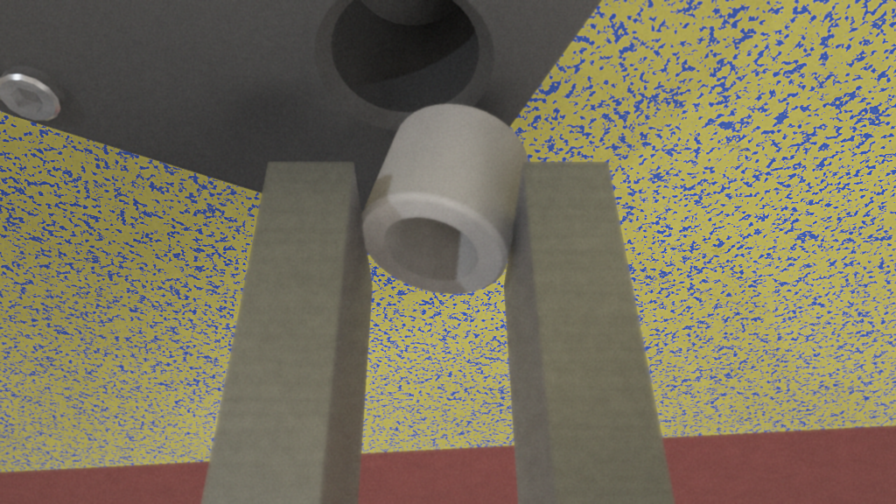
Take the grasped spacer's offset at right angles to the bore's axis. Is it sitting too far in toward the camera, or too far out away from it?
Too far out away from it
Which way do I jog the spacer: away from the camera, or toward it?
toward
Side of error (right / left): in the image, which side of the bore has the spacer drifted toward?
Right
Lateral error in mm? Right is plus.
6.6 mm
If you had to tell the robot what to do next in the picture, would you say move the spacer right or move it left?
I'd say move it left.
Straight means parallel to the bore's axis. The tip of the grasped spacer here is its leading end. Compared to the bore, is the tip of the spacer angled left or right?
Right.
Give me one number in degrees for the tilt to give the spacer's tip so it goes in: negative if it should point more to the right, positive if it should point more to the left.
+14°
